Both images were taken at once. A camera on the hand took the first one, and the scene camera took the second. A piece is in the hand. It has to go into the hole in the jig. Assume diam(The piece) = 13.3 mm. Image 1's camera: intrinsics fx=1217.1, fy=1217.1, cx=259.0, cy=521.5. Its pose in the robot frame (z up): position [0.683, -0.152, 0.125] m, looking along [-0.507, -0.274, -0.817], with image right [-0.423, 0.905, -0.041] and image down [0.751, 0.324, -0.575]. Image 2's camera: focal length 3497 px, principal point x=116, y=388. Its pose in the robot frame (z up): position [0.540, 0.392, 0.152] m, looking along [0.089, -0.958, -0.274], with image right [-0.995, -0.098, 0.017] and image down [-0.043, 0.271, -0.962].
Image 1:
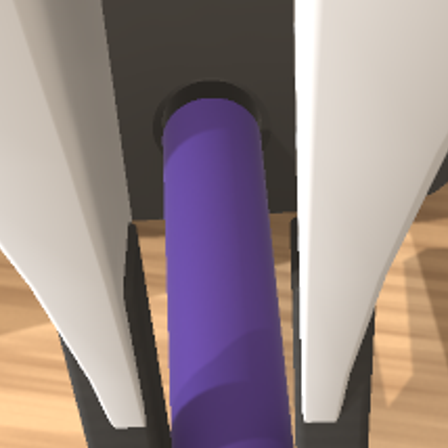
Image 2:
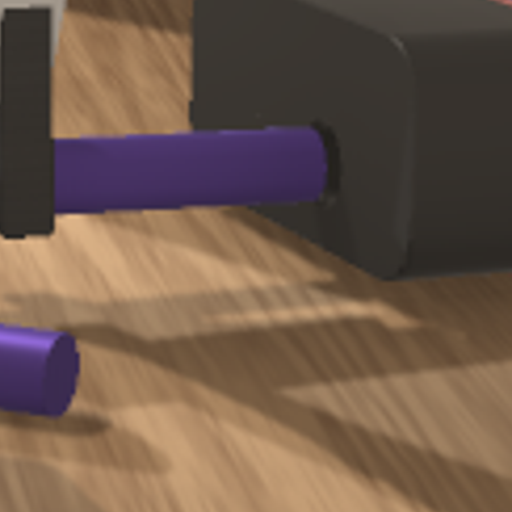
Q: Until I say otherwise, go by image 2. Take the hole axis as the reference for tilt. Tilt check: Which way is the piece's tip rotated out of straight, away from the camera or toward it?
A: The tip is rotated 2° away from the camera.
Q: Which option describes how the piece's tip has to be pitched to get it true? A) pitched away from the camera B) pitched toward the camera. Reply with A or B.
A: B
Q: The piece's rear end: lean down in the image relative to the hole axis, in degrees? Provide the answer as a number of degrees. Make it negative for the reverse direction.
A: -1
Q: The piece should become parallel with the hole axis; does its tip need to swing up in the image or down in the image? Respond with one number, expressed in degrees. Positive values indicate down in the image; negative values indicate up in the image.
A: -1
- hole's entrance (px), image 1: x=211, y=129
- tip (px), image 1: x=211, y=140
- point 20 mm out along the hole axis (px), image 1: x=213, y=228
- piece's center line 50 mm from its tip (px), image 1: x=230, y=417
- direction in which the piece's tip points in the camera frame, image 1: [-0.06, -0.80, 0.60]
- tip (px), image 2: x=309, y=164
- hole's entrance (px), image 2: x=322, y=163
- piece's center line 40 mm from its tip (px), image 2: x=103, y=174
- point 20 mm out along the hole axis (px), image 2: x=219, y=170
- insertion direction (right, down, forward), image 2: [0.93, -0.08, 0.35]
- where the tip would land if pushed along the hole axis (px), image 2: x=322, y=163
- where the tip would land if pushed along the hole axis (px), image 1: x=211, y=129
